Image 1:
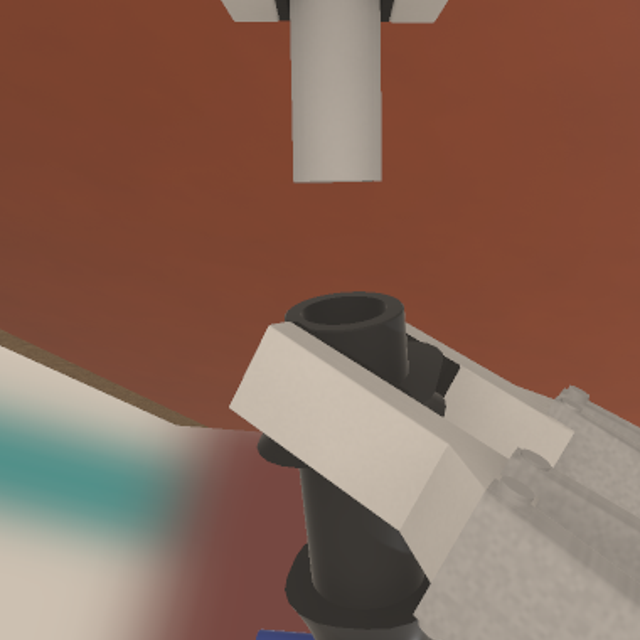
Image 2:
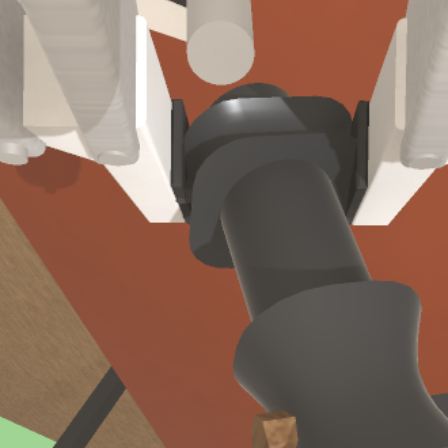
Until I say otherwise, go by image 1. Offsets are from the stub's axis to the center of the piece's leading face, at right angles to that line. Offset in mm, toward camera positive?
-5.2 mm

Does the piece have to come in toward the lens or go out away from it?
in

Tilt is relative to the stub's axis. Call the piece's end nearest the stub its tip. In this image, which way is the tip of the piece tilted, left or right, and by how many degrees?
Left, 4.3 degrees

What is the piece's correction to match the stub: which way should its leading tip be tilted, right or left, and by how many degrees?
Right, 4.3 degrees

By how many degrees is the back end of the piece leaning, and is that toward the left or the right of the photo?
4.3°, toward the right.

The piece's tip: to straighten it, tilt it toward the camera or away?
Away, by 10.7°.

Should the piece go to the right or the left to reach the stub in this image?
The left
